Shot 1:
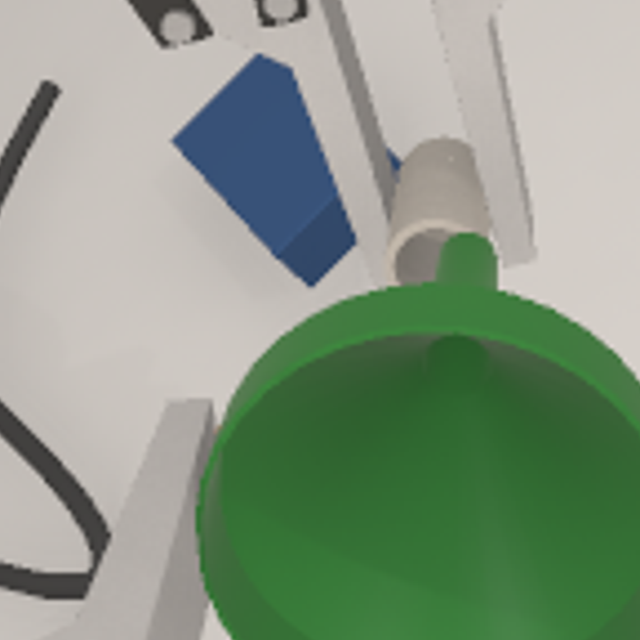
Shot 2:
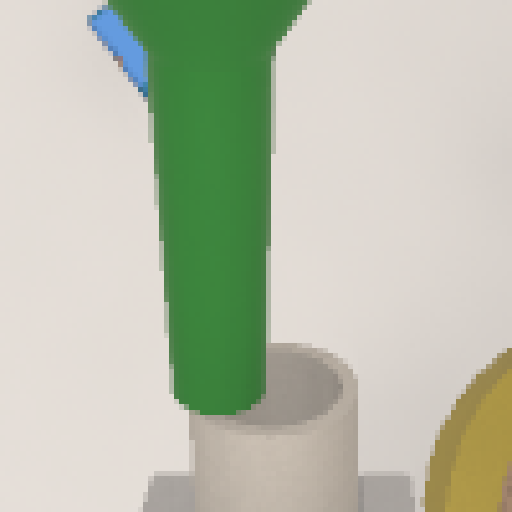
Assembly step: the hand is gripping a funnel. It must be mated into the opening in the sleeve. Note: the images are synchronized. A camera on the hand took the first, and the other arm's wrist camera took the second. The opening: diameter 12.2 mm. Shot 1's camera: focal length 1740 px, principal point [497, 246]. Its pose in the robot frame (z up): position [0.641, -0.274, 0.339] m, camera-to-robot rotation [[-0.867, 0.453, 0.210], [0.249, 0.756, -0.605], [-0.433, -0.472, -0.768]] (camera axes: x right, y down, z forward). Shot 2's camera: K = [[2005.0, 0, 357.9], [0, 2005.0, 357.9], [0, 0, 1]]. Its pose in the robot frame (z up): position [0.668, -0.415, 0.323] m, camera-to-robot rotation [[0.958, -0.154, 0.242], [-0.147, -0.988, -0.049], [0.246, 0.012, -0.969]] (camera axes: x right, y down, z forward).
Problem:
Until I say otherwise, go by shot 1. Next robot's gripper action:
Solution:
Move the funnel 4.4 mm to the left and 1.9 mm away from the viewer. Then push it straight in.
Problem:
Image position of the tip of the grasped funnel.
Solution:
[468, 258]
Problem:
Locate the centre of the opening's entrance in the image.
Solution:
[436, 267]
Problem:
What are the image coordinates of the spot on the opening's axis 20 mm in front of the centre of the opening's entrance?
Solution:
[430, 331]
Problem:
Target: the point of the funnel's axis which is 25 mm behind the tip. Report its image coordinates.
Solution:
[459, 337]
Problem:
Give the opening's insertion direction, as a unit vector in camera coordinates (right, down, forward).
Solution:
[0.01, -0.41, 0.91]
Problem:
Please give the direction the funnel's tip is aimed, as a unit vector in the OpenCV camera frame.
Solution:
[0.03, -0.40, 0.92]
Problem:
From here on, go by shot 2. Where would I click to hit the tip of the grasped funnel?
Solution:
[219, 388]
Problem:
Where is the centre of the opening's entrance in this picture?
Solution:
[273, 387]
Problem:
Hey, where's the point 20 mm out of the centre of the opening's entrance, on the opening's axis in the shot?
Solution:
[267, 187]
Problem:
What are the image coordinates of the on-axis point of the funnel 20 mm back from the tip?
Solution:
[213, 188]
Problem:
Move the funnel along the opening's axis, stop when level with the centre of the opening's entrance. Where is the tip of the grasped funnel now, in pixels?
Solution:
[219, 390]
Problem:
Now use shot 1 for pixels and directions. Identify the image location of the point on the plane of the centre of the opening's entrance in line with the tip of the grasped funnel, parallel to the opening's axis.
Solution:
[468, 258]
